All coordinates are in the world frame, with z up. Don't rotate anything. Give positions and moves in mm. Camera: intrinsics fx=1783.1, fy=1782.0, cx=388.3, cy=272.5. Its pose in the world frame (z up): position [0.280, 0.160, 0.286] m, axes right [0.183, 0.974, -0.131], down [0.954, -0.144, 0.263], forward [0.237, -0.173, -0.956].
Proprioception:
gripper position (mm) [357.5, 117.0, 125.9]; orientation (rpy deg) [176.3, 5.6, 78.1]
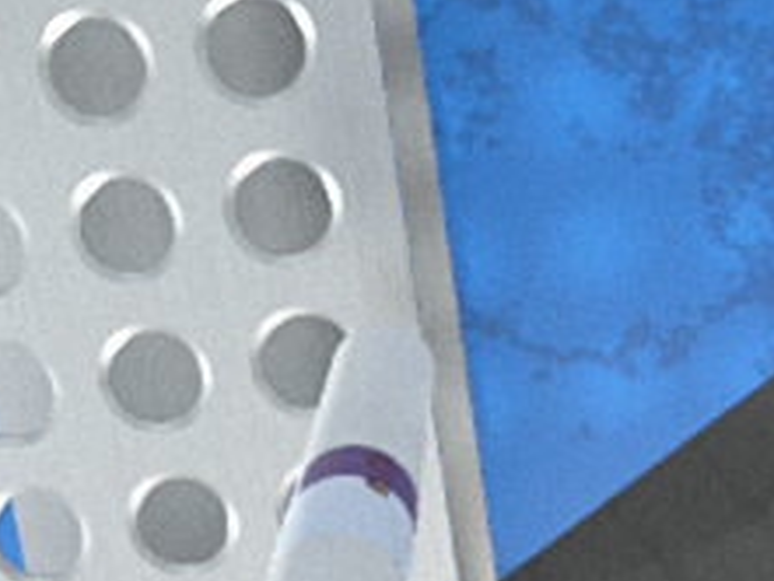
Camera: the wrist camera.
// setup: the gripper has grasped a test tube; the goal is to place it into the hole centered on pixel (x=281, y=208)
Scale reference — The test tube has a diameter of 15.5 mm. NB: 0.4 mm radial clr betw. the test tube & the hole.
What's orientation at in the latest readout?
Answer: [176.3, 5.6, 78.1]
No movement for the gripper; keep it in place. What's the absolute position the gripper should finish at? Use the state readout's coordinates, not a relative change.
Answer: [357.5, 117.0, 125.9]
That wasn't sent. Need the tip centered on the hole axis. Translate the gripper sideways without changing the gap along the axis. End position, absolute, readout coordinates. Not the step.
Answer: [334.5, 101.8, 125.9]
